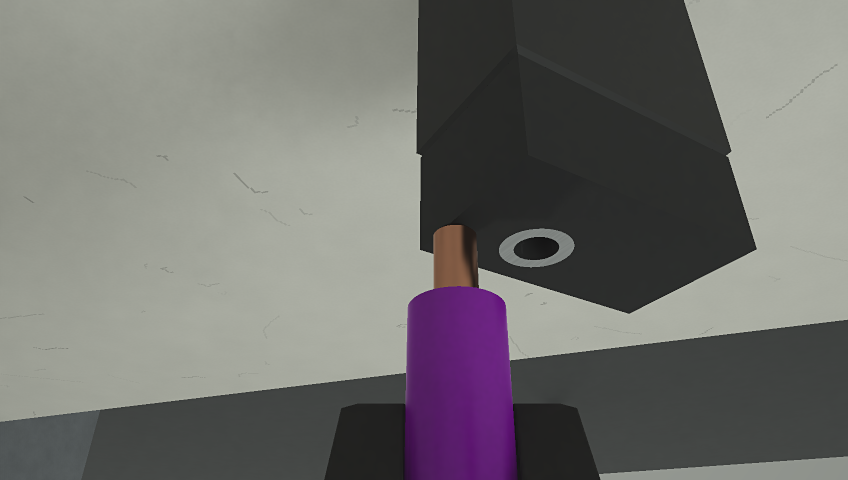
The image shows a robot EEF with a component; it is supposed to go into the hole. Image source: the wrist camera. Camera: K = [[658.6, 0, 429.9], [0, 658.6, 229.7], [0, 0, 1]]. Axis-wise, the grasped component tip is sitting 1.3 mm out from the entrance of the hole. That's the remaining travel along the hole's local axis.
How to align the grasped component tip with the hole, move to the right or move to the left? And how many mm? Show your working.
Tip at (454, 231), hole at (536, 248)
Gap along the axis ≈ 1.3 mm
Pushed straight in, it lands at (454, 222)
Its miss has a component of 79.8 px to the left
Scale that way ≈ 7.55 px/mm
Offset = 79.8 / 7.55 = 10.6 mm
Final answer: Right, 10.6 mm

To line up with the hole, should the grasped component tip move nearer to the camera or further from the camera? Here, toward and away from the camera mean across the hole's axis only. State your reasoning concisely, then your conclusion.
Tip at (454, 231), hole at (536, 248)
Gap along the axis ≈ 1.3 mm
Pushed straight in, it lands at (454, 222)
Its miss has a component of 31.3 px nearer to the camera
Scale that way ≈ 3.97 px/mm
Offset = 31.3 / 3.97 = 7.9 mm
Final answer: Further
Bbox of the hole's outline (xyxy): [513, 236, 559, 259]
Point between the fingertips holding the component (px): (458, 415)
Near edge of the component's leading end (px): (453, 222)
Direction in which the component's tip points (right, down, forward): [0.00, -0.84, 0.54]
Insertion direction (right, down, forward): [0.00, -0.84, 0.54]
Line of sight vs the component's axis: 58°
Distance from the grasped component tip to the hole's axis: 13.2 mm
